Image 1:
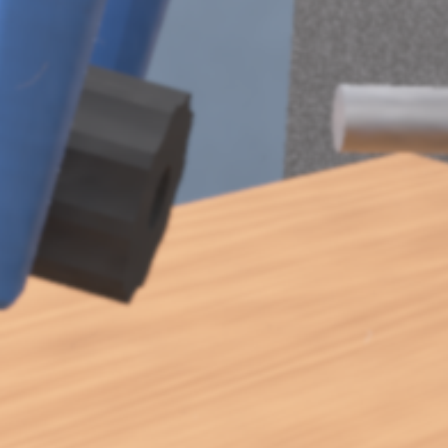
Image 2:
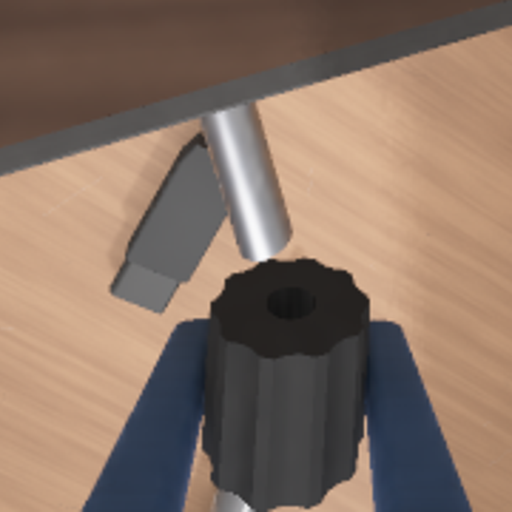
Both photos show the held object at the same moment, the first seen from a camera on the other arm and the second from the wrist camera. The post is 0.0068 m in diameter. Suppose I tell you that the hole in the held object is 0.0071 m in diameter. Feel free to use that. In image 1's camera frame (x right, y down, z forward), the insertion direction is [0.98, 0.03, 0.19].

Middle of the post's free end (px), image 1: (338, 118)
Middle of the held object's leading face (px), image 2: (291, 302)
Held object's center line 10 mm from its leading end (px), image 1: (65, 171)
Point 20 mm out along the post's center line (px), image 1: (140, 113)
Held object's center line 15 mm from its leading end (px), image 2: (284, 414)

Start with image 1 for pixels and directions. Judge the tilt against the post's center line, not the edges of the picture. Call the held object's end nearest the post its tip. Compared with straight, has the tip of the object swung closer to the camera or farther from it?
closer

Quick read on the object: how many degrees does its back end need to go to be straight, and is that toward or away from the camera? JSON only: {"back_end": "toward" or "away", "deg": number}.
{"back_end": "toward", "deg": 14.7}
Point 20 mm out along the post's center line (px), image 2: (305, 373)

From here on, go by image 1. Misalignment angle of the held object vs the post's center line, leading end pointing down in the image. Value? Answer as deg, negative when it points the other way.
14.8

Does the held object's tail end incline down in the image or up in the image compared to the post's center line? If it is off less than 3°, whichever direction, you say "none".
Up
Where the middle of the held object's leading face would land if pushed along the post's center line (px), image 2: (258, 192)
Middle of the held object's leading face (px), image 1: (159, 198)
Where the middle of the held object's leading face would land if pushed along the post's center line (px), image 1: (331, 201)
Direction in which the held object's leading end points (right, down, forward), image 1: [0.96, 0.27, -0.07]
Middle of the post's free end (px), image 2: (265, 238)

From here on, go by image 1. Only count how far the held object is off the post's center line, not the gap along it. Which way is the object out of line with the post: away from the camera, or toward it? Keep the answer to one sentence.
It is out of line away from the camera.

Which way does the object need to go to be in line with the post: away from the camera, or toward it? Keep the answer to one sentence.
It needs to go toward the camera.

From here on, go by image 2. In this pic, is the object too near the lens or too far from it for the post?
Too far

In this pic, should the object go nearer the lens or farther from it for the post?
Nearer

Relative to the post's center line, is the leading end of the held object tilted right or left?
Right

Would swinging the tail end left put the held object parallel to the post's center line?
No

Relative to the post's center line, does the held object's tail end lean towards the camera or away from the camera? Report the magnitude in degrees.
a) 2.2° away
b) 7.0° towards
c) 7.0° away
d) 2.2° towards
b

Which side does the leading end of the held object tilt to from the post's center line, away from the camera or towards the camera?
Away
